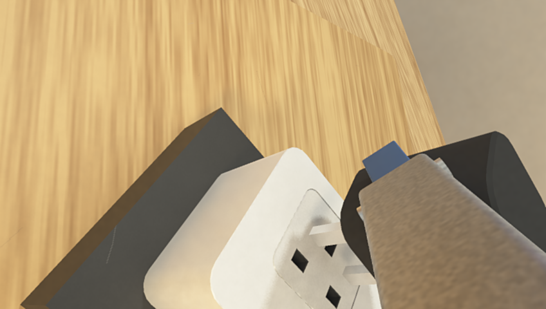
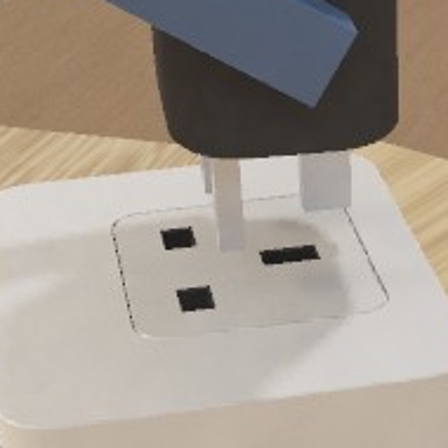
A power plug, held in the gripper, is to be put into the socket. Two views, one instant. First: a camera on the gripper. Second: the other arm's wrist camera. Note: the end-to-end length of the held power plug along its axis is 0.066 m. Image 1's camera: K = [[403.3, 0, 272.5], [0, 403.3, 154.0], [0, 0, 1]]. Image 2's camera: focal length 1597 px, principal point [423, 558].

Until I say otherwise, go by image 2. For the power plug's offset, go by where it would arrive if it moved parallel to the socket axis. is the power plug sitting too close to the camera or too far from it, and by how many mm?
too far from the camera, 4.2 mm

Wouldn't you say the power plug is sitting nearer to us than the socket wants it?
No

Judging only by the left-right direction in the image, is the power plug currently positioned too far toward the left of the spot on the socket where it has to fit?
No

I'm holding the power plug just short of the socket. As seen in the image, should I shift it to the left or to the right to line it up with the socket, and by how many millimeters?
To the left, 6.6 mm

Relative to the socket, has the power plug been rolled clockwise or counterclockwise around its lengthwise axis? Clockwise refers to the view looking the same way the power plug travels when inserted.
Clockwise

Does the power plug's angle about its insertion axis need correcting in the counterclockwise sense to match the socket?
Yes.

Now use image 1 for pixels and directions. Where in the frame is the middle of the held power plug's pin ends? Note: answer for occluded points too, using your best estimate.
[339, 237]

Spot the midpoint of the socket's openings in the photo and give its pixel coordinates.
[325, 258]

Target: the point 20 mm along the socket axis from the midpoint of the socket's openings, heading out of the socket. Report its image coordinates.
[368, 255]

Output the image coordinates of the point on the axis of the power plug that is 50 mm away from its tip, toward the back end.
[469, 218]

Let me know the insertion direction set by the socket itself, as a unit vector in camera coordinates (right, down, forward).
[-0.67, 0.25, 0.70]

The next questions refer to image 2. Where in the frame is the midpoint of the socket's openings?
[244, 260]

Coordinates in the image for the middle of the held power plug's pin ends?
[280, 210]

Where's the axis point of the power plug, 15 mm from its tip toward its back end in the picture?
[275, 122]

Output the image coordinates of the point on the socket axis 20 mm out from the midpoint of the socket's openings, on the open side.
[234, 144]

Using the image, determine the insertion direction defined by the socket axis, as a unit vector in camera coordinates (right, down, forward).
[0.01, 0.79, 0.61]

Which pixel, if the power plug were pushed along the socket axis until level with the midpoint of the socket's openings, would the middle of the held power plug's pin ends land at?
[283, 246]

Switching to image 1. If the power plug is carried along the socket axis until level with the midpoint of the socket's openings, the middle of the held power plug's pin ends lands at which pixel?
[326, 239]
